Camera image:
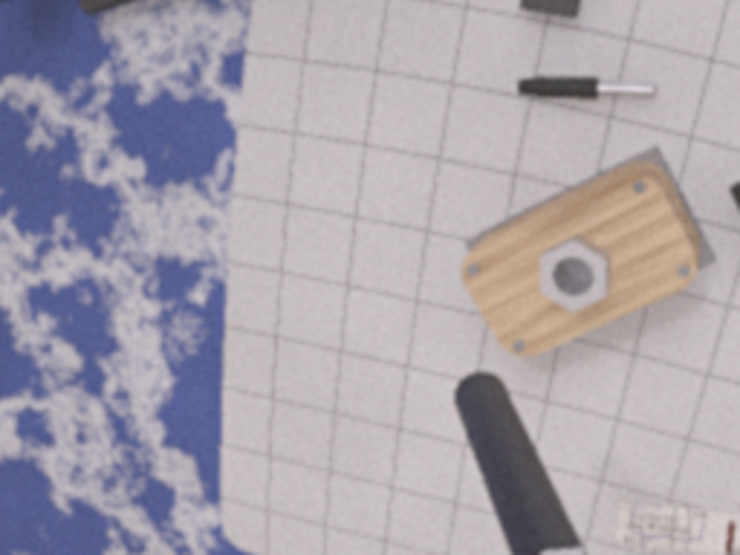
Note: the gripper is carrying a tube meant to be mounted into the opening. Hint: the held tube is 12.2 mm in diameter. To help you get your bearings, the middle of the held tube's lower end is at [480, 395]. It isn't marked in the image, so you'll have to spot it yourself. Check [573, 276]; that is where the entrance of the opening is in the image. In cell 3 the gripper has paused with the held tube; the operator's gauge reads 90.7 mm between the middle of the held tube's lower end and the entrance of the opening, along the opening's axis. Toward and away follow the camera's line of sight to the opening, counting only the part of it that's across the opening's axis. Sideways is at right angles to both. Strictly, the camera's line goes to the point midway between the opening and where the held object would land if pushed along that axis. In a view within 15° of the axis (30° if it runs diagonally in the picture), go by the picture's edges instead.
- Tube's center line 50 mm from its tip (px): [528, 508]
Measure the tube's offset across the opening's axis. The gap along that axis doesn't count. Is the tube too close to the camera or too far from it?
Too far
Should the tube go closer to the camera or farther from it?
Closer
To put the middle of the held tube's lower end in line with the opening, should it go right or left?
Right
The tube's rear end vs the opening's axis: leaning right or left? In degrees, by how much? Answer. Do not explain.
Right, 22°
